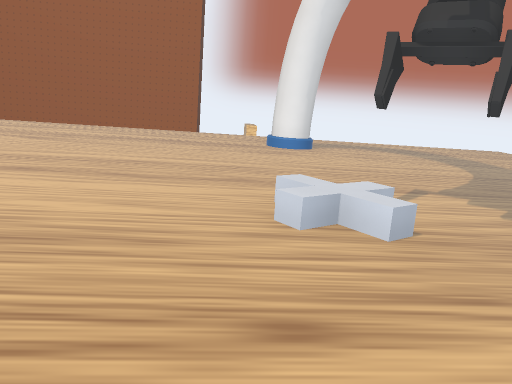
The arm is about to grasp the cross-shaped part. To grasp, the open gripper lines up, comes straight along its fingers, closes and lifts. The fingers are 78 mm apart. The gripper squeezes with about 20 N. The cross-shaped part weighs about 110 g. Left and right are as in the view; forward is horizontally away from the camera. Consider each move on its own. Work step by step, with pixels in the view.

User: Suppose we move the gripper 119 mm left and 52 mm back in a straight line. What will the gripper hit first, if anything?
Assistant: Path of the gripper's tip: (433, 106) to (290, 94)
Height above the table: 89 mm to 89 mm
Nothing is in the way.
Answer: Nothing

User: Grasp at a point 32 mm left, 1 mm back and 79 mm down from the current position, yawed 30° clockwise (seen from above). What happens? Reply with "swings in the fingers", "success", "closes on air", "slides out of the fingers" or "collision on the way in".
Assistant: Open fingertips: (350, 189) and (417, 210)
Their height above the table: 11 mm
Way in: clear.
The fingers overlap it by 10 mm from their tips.
Width at the pads: 28 mm
Once gripped, the pads press on it about 5° from head-on.
Weight: about 110 g
Center of mass: (337, 202)
The pads can hold that.
Answer: success

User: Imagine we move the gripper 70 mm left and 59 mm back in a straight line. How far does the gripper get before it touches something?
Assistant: Path of the gripper's tip: (433, 106) to (364, 99)
Height above the table: 89 mm to 89 mm
Nothing is in the way.
Answer: All the way
